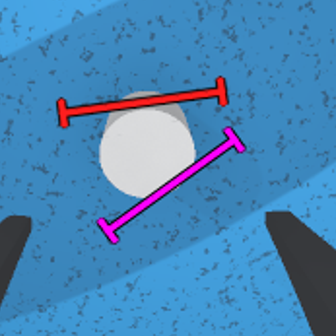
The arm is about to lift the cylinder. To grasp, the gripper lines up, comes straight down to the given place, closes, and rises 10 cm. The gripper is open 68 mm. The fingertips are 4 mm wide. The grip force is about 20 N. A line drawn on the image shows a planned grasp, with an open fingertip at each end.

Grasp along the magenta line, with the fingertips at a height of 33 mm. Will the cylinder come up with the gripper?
No
